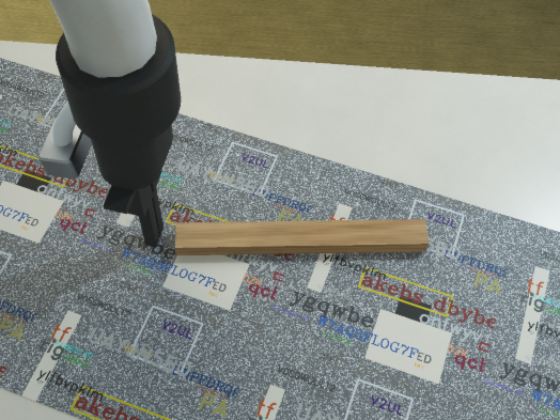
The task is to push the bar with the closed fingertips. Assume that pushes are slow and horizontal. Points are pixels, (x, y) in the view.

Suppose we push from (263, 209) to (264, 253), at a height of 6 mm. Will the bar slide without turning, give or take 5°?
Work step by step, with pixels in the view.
In the view, it goes mostly down.
The center of mass is at (301, 237).
The push's line passes left of the center of mass.
Pushing down, left of the center of mass, turns it counterclockwise.
Answer: No.
